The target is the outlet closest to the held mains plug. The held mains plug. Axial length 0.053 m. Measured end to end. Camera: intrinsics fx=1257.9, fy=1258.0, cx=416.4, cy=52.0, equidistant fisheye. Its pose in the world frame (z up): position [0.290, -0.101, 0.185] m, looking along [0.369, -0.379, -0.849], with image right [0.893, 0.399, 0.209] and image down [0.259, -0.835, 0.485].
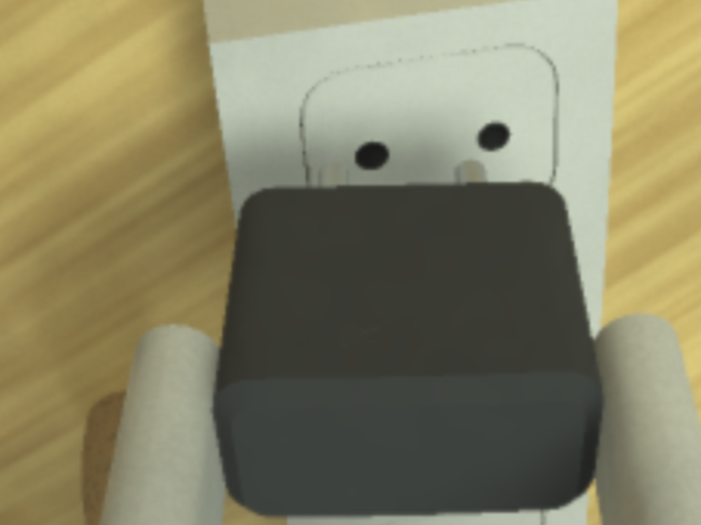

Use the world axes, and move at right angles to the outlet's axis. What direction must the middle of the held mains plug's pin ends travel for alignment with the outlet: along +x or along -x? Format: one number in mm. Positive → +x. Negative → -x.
9.3
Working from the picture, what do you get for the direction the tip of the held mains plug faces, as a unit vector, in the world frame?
[0.16, 0.09, -0.98]
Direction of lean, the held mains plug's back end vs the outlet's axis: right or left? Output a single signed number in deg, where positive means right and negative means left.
-10
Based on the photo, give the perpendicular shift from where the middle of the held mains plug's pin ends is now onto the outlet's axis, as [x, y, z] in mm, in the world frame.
[9.3, -2.3, 0.0]
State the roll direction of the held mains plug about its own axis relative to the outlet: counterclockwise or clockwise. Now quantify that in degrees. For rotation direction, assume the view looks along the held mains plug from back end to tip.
Clockwise, 2°
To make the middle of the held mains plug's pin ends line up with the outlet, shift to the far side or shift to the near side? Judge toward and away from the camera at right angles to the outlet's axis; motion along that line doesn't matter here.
Far side
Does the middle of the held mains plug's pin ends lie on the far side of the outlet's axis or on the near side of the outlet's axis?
Near side
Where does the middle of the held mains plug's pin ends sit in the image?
(402, 171)
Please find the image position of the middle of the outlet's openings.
(433, 146)
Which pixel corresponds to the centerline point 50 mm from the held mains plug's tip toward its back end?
(408, 441)
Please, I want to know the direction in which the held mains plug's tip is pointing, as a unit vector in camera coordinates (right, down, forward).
[-0.02, -0.51, 0.86]
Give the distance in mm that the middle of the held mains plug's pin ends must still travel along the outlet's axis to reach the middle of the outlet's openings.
13.7 mm
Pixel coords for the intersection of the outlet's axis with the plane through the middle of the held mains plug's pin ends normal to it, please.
(454, 198)
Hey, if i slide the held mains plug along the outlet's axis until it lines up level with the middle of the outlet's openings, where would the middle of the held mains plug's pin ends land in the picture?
(383, 119)
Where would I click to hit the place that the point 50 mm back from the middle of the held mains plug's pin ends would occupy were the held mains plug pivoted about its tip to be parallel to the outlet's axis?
(494, 429)
